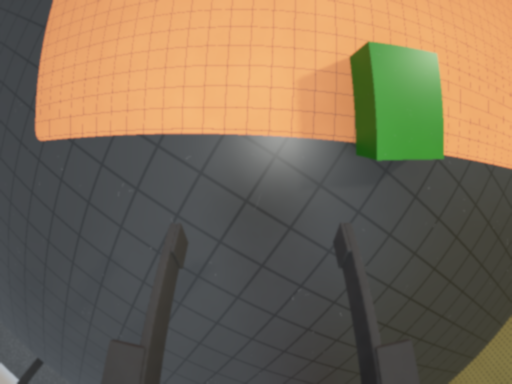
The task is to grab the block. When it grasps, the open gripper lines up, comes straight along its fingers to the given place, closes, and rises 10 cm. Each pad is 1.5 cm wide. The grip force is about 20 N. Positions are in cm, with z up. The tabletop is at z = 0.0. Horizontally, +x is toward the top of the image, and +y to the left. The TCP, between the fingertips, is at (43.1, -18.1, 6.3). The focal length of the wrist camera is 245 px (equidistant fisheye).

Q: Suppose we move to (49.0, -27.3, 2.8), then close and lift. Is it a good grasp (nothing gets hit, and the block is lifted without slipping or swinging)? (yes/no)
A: yes

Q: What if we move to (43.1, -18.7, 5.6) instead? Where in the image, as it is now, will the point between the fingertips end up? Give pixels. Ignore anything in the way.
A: (274, 228)

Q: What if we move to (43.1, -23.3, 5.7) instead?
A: (367, 226)
